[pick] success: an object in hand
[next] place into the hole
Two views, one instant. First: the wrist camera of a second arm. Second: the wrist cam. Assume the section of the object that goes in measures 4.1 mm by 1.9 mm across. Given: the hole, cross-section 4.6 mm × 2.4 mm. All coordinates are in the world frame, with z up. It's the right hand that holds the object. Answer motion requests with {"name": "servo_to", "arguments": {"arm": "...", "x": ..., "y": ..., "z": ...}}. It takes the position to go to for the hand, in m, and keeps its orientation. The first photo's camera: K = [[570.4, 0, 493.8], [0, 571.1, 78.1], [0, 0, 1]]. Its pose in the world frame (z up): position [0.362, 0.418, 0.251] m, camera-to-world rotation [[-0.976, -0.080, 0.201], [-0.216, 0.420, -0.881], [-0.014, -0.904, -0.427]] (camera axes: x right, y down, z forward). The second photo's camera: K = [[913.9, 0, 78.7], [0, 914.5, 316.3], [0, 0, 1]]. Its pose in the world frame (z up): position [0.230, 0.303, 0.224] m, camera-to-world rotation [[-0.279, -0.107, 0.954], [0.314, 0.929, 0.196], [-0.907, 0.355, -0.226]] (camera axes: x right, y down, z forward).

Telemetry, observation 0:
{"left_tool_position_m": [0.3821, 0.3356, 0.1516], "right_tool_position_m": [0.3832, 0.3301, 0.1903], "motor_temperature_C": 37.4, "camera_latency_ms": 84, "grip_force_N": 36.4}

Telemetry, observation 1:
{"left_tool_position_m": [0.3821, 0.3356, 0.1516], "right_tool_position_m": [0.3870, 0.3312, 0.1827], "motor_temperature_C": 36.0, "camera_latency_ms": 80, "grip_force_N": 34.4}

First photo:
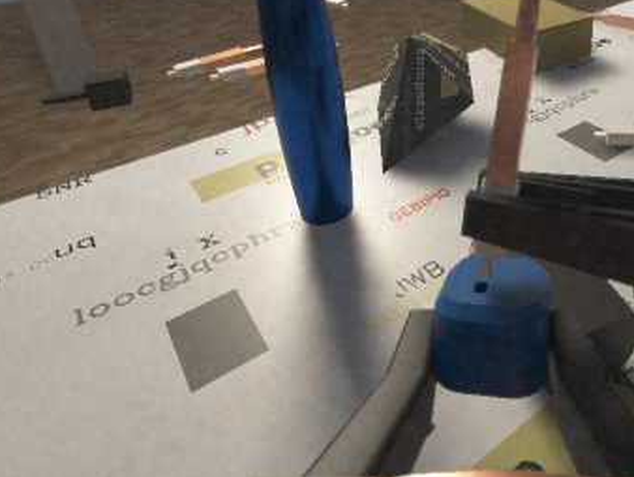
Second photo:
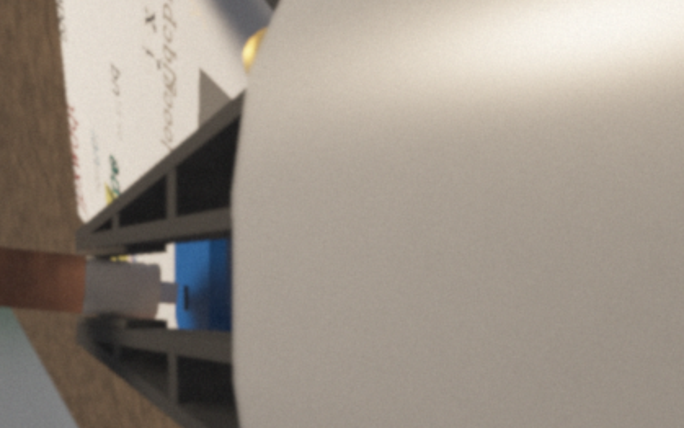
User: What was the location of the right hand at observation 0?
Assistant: [0.3832, 0.3301, 0.1903]
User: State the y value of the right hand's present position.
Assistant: 0.3312
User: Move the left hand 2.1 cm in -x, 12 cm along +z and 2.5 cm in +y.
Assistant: {"name": "servo_to", "arguments": {"arm": "left", "x": 0.3611, "y": 0.3606, "z": 0.2716}}
